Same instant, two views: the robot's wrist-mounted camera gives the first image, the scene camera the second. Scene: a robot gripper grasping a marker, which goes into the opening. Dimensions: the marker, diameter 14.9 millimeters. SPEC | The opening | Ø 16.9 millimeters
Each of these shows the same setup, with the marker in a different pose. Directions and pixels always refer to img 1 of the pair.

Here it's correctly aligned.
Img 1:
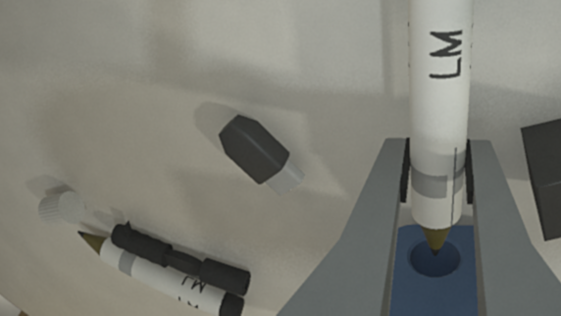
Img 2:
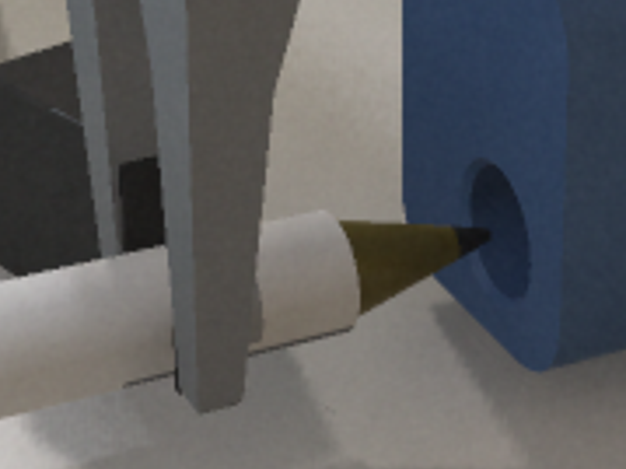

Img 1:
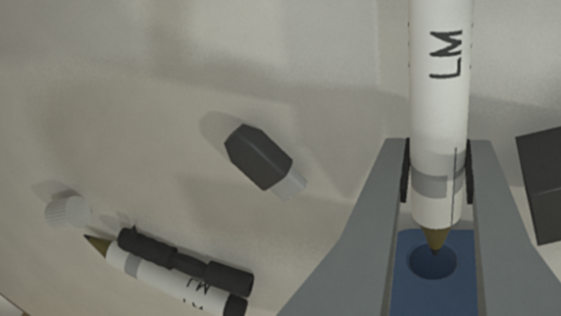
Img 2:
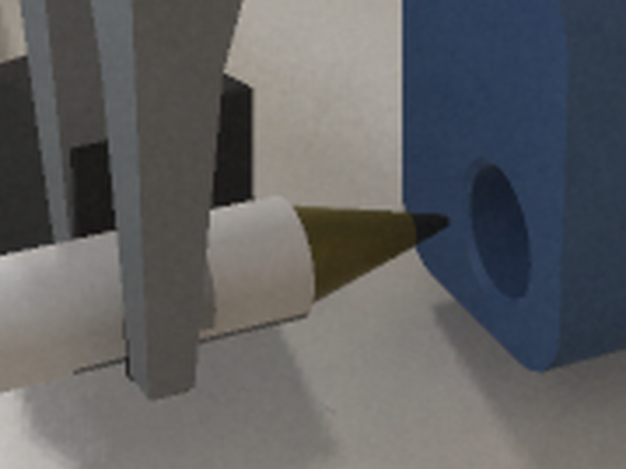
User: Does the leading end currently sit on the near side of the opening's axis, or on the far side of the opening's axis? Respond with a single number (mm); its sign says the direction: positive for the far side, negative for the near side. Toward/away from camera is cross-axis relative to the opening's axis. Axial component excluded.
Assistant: -3
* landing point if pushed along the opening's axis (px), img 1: (434, 265)

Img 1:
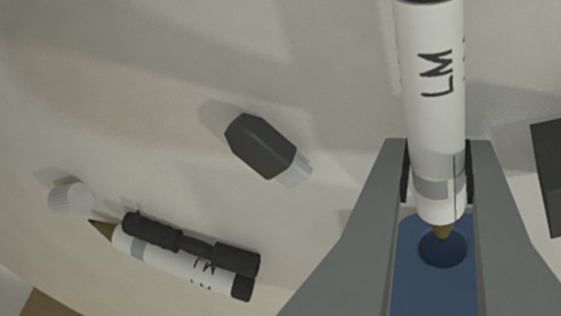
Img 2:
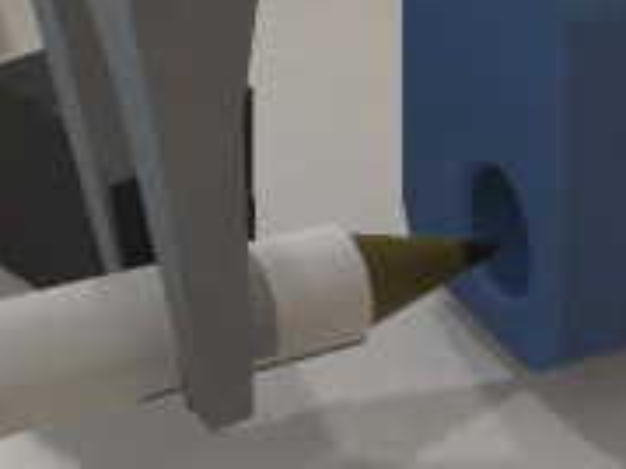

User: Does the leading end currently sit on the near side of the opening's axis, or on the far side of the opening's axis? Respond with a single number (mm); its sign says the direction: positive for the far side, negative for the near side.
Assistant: 2
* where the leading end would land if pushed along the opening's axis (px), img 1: (442, 241)

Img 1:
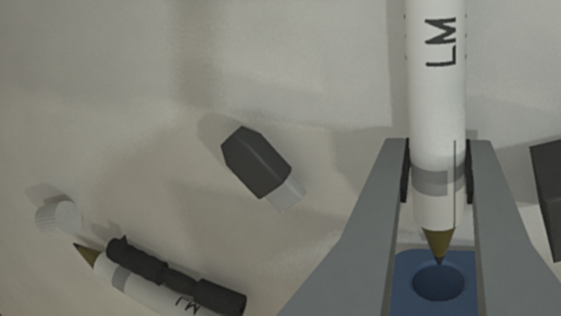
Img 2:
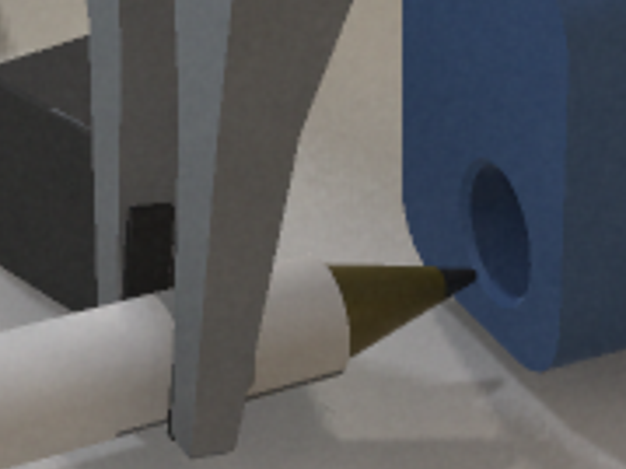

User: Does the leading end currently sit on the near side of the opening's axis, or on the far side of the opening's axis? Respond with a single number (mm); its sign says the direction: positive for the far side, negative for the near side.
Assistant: 5
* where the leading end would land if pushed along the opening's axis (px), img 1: (439, 269)
